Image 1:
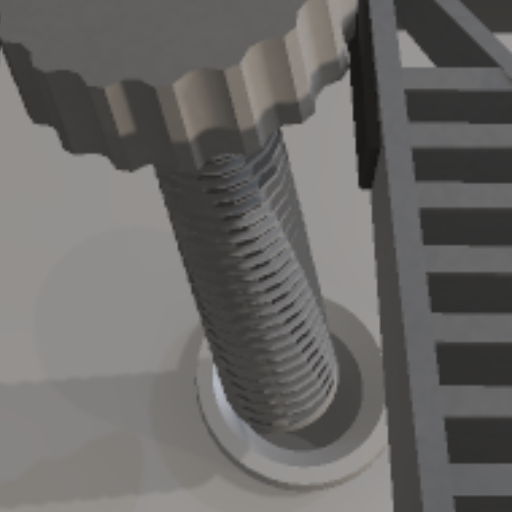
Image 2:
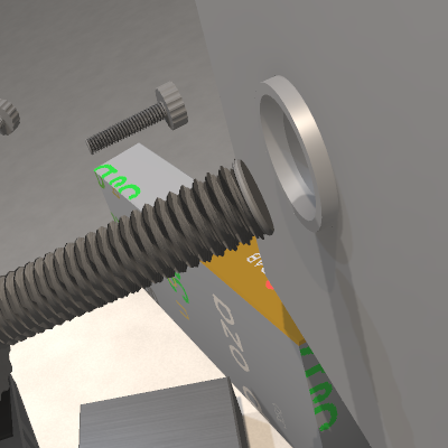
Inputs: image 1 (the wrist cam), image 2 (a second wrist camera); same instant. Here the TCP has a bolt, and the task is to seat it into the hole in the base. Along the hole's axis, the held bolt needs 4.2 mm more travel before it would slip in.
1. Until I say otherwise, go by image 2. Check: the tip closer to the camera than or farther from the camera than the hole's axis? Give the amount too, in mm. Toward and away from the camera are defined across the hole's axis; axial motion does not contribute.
Closer, 0.6 mm

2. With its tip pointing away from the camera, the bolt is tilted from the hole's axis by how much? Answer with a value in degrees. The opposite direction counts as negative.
-15

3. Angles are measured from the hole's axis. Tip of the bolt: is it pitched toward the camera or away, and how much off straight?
Toward, 15°

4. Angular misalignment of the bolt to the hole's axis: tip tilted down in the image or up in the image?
Up

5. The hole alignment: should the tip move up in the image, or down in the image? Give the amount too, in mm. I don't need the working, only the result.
Up, 2.7 mm
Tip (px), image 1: (281, 380)
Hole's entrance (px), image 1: (299, 376)
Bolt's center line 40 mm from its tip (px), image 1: (193, 62)
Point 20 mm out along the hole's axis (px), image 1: (316, 278)
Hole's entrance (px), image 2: (286, 158)
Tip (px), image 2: (257, 195)
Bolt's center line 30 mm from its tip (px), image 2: (39, 295)
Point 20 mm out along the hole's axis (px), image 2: (116, 228)
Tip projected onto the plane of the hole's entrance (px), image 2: (296, 180)
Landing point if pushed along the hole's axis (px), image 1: (278, 398)
